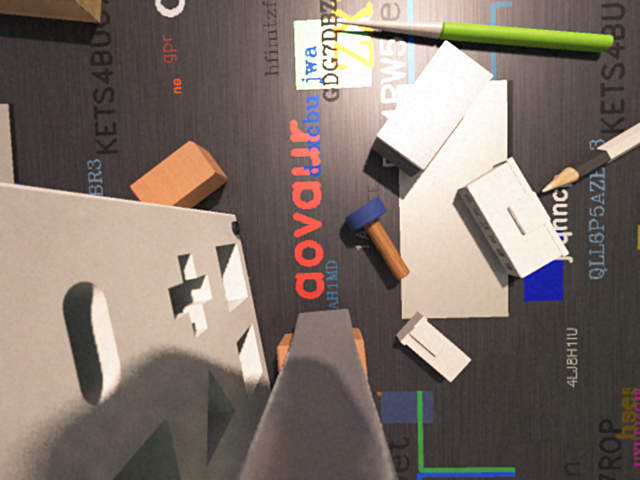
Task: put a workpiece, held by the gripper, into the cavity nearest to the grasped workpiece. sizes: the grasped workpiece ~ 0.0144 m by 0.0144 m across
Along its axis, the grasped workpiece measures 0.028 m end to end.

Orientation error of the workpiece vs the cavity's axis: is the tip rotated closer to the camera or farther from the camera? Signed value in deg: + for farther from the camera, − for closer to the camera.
-2
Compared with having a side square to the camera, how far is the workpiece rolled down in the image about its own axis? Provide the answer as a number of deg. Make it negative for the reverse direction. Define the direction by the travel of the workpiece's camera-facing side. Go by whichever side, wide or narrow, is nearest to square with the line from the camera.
+19
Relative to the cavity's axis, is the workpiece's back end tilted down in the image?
Yes
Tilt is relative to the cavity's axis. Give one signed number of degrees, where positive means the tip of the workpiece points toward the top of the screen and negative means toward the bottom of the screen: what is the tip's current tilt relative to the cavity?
5
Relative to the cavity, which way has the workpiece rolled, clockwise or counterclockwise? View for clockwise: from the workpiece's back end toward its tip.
Clockwise
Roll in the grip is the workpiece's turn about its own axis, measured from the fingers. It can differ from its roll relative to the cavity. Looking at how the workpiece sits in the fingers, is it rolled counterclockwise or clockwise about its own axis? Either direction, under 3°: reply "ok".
Clockwise
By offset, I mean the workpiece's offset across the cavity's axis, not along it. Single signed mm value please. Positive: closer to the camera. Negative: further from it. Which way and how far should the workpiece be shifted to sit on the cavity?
1.8
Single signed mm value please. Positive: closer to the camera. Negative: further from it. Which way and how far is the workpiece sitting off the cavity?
-1.8
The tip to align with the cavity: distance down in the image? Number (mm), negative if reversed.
-2.5
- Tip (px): (281, 361)
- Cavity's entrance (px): (250, 358)
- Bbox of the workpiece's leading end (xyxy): [276, 337, 286, 388]
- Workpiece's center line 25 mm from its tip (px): (354, 354)
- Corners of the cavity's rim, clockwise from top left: (252, 322), (262, 372), (248, 401), (236, 342)
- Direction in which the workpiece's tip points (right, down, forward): [-0.99, 0.10, 0.03]
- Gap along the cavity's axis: 10.3 mm
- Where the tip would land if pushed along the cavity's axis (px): (252, 366)
